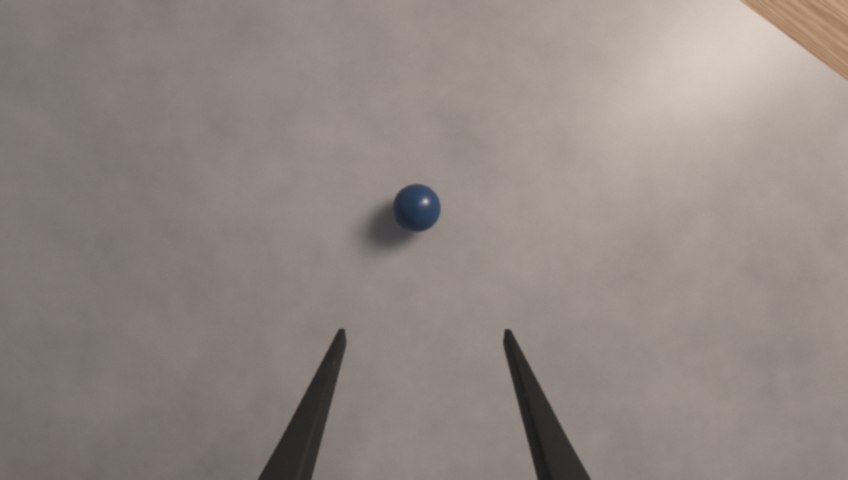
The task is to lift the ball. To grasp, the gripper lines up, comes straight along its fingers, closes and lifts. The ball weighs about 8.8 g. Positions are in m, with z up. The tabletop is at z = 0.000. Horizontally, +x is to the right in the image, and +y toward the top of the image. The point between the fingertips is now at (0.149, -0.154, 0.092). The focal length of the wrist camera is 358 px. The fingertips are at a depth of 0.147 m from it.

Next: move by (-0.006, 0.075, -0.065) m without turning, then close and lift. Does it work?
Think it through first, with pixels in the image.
Open fingertips: (359, 182) and (468, 182)
Their height above the table: 0.026 m
Way in: clear.
The fingers overlap it by 0.005 m from their tips.
They meet a corner or a slope.
That's too steep for friction to hold.
Answer: No.

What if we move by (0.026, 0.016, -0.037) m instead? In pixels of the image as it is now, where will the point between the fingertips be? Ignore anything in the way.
(474, 285)

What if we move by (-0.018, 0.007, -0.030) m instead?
(387, 306)
